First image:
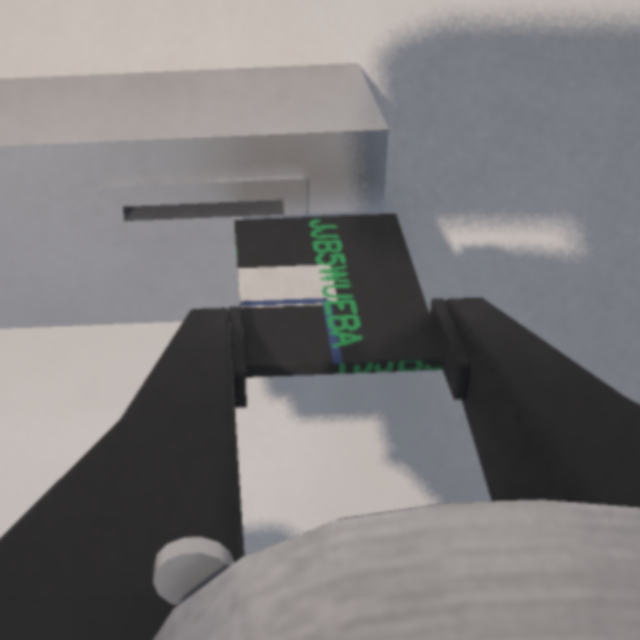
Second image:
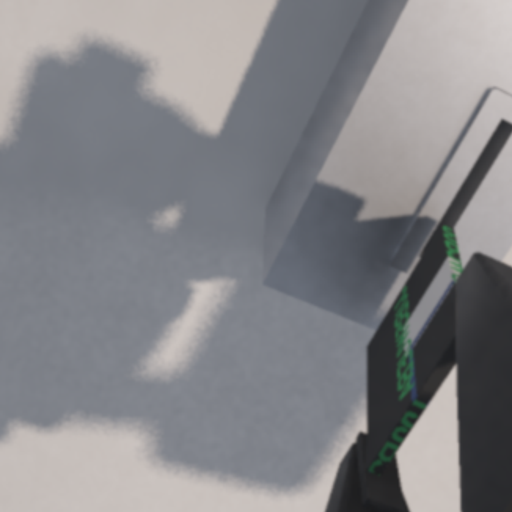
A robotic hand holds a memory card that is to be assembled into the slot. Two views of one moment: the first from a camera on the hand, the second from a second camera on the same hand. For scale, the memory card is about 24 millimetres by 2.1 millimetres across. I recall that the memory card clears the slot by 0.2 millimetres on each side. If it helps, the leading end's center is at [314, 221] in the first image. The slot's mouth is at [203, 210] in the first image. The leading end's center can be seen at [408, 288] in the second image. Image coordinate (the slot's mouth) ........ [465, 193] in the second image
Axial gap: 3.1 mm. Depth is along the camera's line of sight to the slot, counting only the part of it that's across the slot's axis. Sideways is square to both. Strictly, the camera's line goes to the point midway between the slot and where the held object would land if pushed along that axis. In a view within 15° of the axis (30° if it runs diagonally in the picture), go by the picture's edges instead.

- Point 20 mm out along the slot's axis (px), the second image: [492, 254]
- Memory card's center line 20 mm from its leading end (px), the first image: [331, 306]
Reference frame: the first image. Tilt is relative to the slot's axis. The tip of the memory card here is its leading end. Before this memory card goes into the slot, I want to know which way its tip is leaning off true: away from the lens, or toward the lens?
Toward the lens
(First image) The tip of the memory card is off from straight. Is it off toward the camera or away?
toward
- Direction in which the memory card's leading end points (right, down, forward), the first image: [-0.01, -0.58, 0.81]
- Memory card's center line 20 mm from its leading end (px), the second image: [414, 355]
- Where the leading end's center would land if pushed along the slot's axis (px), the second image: [406, 279]
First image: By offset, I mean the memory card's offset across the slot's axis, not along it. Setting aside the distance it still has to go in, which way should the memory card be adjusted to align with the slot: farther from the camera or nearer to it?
Nearer
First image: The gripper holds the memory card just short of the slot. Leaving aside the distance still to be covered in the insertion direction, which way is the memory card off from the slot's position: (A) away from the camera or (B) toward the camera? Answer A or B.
A
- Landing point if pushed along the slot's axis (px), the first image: [312, 211]
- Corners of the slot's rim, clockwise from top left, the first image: [122, 206], [284, 199], [284, 214], [124, 221]
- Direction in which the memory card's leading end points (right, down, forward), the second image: [0.08, -0.47, 0.88]
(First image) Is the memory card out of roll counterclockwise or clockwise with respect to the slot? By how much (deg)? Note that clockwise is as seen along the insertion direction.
0.0°
